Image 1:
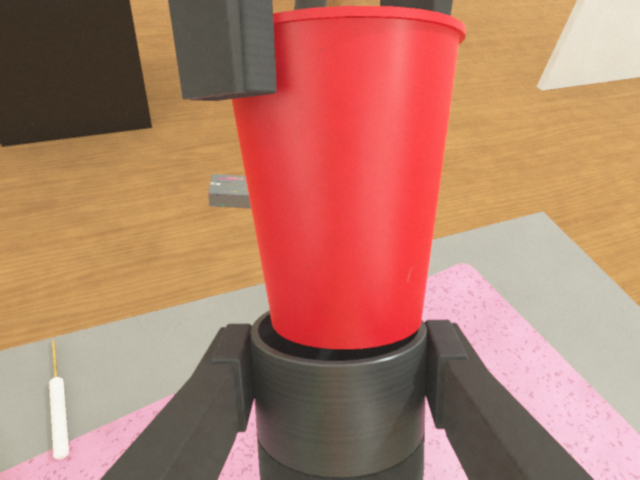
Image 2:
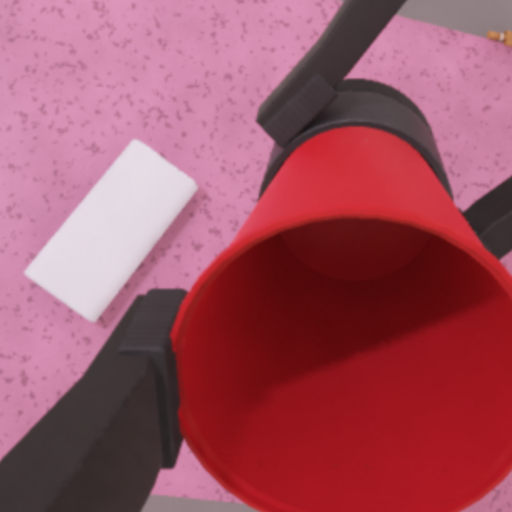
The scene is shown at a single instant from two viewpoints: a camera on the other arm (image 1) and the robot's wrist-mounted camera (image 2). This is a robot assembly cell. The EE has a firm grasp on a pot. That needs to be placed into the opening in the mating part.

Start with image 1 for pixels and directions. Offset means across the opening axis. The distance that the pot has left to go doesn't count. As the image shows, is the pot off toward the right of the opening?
Yes
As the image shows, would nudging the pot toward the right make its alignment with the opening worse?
Yes
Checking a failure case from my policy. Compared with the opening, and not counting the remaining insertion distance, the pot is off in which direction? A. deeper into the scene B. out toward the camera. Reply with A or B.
B
